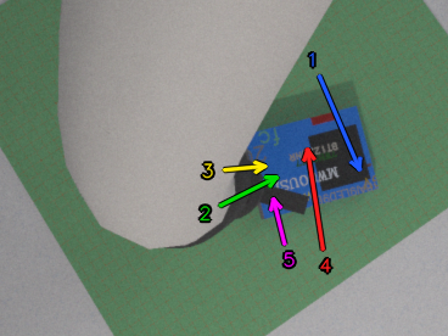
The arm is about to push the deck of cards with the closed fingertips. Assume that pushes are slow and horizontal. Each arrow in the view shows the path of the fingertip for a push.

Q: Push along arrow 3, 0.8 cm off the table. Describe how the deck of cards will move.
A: It slides along with almost no turn.
